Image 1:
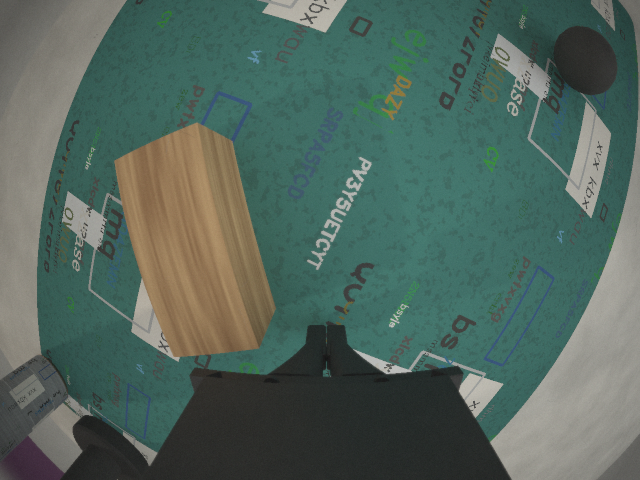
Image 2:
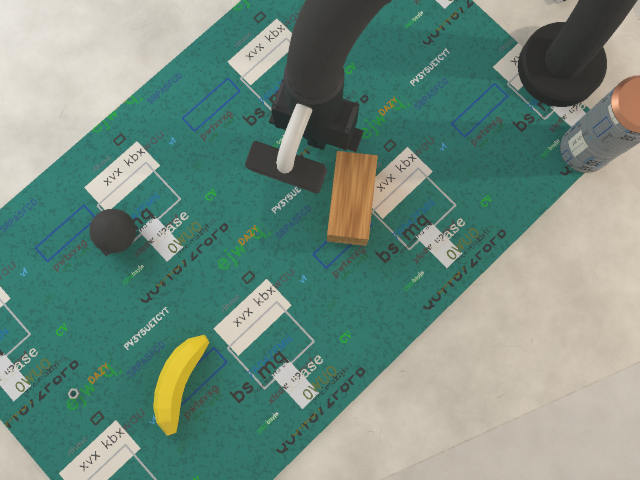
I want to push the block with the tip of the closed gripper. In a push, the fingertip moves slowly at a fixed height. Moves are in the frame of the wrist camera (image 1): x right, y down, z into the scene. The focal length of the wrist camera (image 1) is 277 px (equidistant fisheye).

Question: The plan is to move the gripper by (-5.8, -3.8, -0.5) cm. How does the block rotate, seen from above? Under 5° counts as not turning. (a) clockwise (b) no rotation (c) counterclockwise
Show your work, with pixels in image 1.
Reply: The push goes from (326, 332) to (206, 256).
In image 1, it goes mostly left.
The center of mass is at (198, 243). Projected to the push's height, it's at (210, 238).
The push's line passes below the center of mass.
Pushing left, below the center of mass, turns it clockwise.
Answer: a
